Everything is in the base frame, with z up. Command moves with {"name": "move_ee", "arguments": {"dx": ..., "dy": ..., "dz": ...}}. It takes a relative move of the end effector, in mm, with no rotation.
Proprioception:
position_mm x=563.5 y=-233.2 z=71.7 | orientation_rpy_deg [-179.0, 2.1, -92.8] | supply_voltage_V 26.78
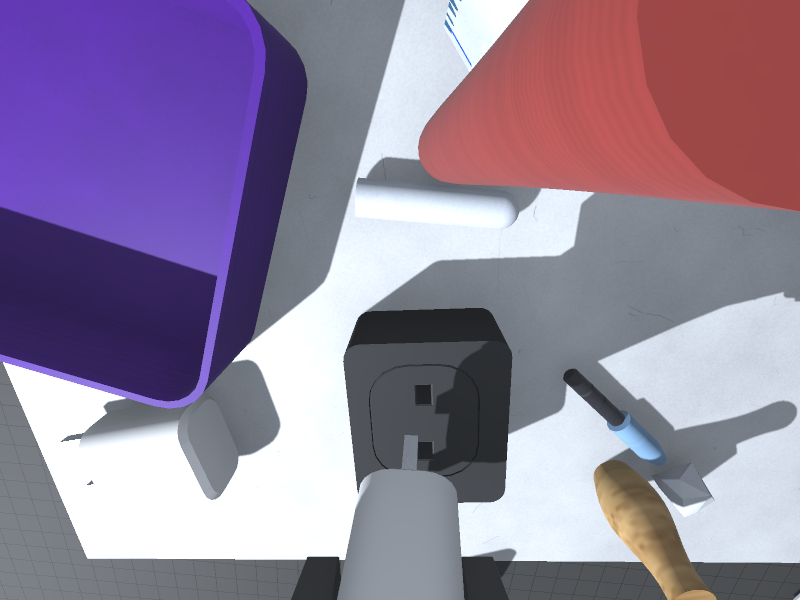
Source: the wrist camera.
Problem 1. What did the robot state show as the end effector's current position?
x=563.5 y=-233.2 z=71.7
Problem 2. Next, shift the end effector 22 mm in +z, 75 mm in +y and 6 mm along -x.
{"name": "move_ee", "arguments": {"dx": -6.0, "dy": 75.0, "dz": 22.0}}
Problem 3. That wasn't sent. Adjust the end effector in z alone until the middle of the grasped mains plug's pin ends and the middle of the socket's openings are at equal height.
{"name": "move_ee", "arguments": {"dx": 0.0, "dy": 0.0, "dz": -8.8}}
